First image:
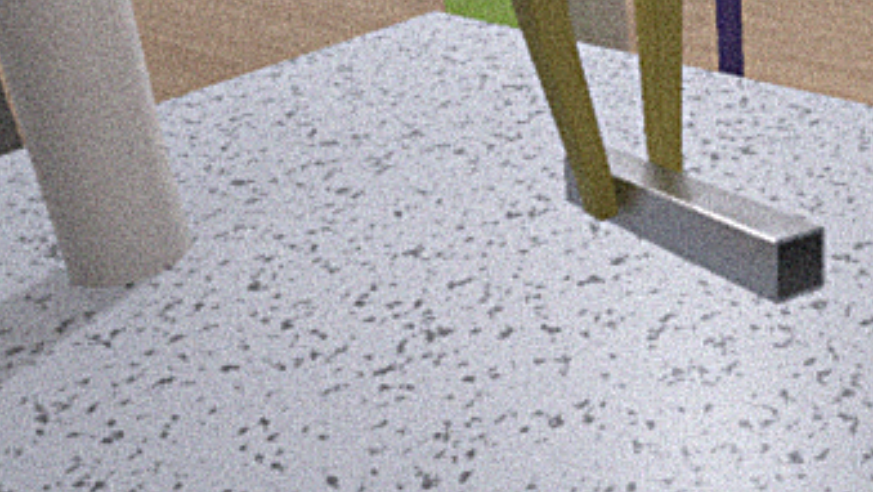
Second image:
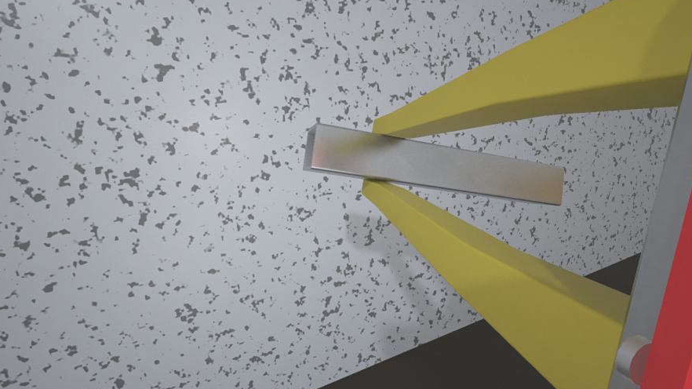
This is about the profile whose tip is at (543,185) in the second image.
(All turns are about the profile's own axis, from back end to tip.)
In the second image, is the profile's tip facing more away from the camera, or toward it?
Away
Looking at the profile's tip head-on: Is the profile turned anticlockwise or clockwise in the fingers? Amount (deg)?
8° clockwise
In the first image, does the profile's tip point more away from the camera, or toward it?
Toward
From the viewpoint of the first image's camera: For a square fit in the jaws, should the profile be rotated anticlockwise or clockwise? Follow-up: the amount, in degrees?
8° anticlockwise
